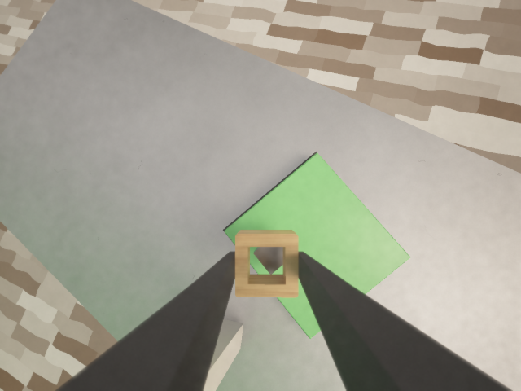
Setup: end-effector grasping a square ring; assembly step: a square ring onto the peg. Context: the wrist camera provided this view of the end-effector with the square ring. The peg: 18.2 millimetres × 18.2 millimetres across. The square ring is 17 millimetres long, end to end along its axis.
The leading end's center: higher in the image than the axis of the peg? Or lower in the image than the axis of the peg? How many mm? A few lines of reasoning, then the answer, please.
Leading end at (266, 257), peg at (272, 255)
Gap along the axis ≈ 12.1 mm
Pushed straight on, it lands at (267, 253)
Its miss has a component of 1.5 px toward the top of the picture
Scale that way ≈ 1.53 px/mm
Offset = 1.5 / 1.53 = 1.0 mm
Answer: Higher, 1.0 mm
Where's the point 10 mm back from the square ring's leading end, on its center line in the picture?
(266, 261)
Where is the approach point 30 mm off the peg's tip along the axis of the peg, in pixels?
(270, 266)
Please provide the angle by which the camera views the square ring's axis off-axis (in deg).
14°
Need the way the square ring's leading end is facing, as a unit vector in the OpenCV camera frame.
[0.02, 0.01, 1.00]
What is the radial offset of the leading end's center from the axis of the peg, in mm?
3.3 mm
